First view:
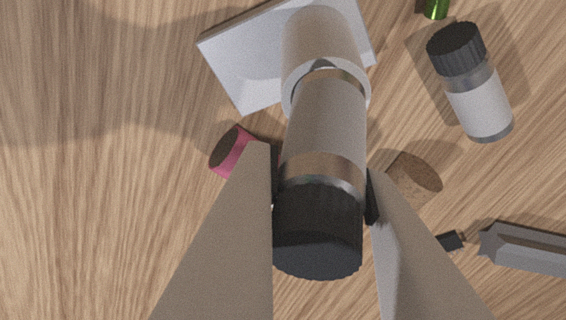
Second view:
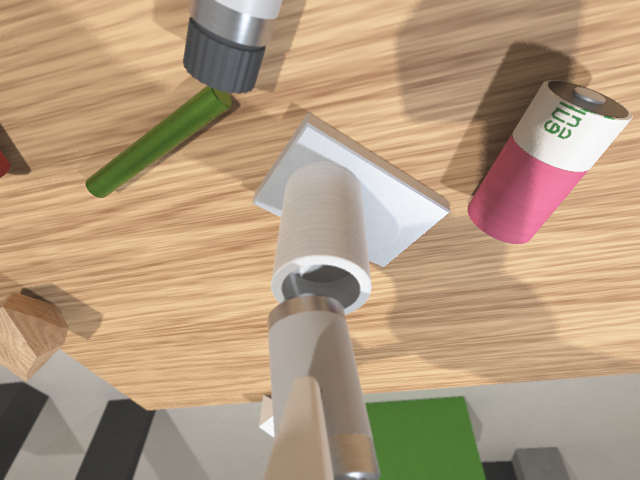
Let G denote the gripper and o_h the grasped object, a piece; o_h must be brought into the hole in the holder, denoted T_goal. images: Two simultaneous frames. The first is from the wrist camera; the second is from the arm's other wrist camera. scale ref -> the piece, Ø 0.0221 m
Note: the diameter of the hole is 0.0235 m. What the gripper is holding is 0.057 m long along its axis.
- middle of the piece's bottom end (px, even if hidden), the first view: (329, 95)
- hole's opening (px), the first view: (325, 99)
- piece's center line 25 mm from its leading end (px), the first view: (323, 151)
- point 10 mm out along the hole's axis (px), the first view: (328, 116)
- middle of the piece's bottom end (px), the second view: (305, 311)
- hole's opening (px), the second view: (321, 290)
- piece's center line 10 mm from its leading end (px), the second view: (309, 342)
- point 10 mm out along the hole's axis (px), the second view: (320, 319)
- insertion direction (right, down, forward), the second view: [0.02, -0.70, 0.71]
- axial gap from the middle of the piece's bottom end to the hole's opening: 6 mm
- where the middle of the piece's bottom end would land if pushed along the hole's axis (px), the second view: (306, 295)
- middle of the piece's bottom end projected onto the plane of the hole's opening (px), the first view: (328, 85)

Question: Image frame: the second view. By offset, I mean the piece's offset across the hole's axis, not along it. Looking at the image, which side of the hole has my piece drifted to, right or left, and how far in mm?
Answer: Left, 4 mm

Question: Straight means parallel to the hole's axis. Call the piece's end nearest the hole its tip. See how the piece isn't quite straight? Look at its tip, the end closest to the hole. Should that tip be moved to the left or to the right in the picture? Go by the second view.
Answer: Right

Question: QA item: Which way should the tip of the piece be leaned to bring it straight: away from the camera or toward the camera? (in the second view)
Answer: The tip should be leaned 4° away from the camera.

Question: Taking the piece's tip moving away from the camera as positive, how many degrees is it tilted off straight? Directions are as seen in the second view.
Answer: -4°

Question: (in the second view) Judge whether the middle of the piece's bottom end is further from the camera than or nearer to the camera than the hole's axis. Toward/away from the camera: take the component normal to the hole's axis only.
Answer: further
